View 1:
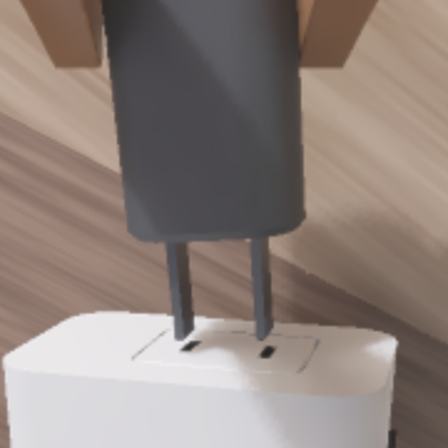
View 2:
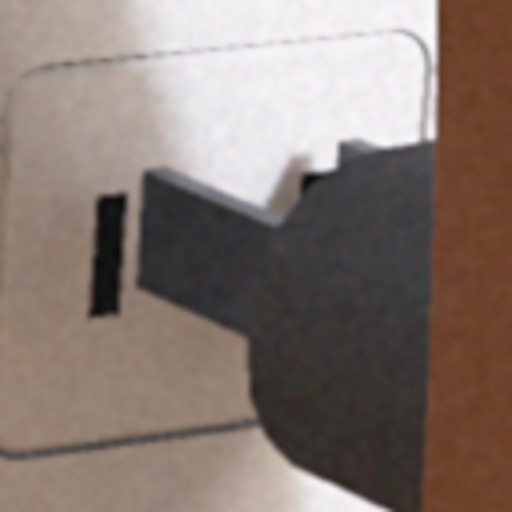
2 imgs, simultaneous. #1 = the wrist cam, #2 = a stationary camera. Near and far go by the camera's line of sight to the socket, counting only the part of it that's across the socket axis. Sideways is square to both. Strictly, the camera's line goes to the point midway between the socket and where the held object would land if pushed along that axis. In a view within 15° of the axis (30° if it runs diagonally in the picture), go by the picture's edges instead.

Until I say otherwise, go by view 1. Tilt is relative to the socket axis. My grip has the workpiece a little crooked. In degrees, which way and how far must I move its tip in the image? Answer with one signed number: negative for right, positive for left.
5°

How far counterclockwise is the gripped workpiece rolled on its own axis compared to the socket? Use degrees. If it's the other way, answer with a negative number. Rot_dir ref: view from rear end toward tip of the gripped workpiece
0

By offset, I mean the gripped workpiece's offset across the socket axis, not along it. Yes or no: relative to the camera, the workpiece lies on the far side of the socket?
No

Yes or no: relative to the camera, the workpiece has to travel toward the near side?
No

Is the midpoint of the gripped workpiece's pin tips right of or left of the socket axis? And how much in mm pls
Left, 0.6 mm

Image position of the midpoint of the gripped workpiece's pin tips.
(224, 336)

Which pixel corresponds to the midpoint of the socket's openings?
(228, 349)

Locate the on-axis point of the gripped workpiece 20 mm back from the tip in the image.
(214, 202)

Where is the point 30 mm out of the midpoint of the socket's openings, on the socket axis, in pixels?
(231, 147)

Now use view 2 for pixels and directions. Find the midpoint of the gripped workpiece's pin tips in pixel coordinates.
(244, 209)

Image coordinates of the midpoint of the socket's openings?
(211, 243)

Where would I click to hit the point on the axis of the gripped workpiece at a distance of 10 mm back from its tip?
(368, 262)

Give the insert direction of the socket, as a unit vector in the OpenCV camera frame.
[-0.44, -0.22, 0.87]

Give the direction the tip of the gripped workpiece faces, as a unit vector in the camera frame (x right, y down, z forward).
[-0.51, -0.20, 0.84]

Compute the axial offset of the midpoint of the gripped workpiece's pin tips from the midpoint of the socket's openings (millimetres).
2.8 mm

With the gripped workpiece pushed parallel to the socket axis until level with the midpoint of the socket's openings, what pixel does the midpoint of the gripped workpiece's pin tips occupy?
(214, 194)

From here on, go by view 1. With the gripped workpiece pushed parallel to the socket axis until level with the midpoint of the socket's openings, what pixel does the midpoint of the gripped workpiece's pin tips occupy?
(224, 353)
